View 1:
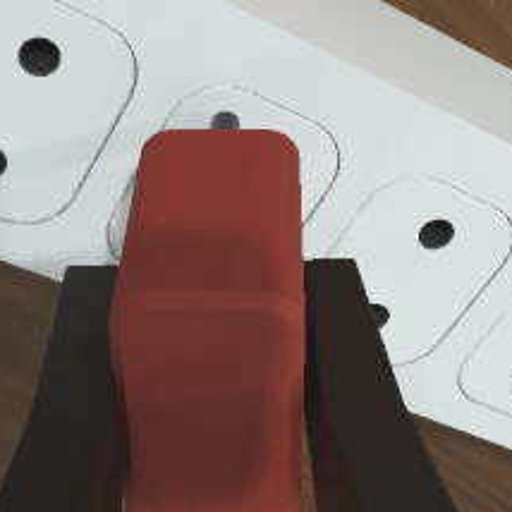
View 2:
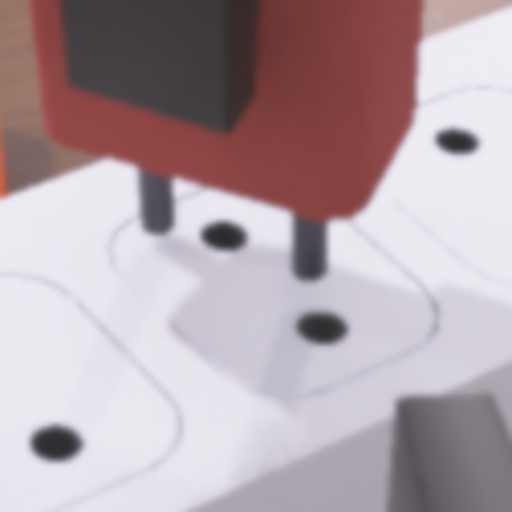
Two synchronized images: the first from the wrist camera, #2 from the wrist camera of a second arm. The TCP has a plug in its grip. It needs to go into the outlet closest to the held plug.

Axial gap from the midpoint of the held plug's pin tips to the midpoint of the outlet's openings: 2.4 mm
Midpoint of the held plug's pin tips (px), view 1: [226, 179]
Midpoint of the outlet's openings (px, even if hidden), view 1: [222, 200]

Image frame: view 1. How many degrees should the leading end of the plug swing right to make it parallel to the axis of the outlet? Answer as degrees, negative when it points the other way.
-9

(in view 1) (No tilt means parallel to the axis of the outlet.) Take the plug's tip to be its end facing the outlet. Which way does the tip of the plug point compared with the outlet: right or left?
Right
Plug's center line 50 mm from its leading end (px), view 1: [212, 384]

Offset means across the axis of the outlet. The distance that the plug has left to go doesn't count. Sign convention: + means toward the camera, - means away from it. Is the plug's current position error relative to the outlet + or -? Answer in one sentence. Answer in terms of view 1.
The error is +.

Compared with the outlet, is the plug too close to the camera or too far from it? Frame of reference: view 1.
Too close
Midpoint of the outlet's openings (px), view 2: [272, 280]
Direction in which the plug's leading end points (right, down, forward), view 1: [0.04, -0.60, 0.80]
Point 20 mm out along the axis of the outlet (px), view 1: [239, 273]
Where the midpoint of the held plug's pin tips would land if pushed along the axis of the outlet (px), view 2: [231, 264]
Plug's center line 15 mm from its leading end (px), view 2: [230, 153]

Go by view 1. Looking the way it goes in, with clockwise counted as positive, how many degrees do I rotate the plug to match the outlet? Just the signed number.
+31

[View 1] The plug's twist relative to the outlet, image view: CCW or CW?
CCW
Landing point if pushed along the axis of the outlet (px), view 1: [224, 171]
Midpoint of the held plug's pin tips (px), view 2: [233, 248]

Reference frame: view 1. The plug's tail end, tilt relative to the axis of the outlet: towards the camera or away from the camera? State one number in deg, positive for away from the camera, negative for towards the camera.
-4

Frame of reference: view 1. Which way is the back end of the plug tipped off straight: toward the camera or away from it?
The back end is tipped toward the camera.

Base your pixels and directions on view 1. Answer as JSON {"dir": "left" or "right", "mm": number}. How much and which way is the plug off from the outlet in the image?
{"dir": "right", "mm": 1.4}

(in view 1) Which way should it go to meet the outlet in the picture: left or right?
Left
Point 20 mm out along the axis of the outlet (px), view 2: [288, 139]
